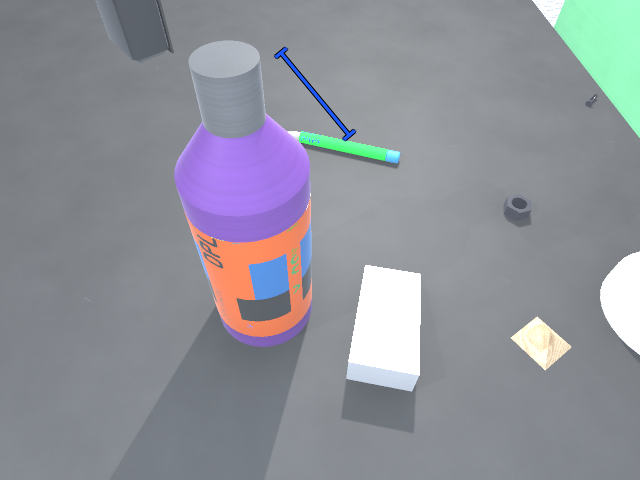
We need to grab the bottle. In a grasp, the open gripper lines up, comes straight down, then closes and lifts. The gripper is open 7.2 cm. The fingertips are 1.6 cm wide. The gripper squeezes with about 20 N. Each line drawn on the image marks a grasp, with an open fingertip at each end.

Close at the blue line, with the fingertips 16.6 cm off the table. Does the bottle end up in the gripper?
No
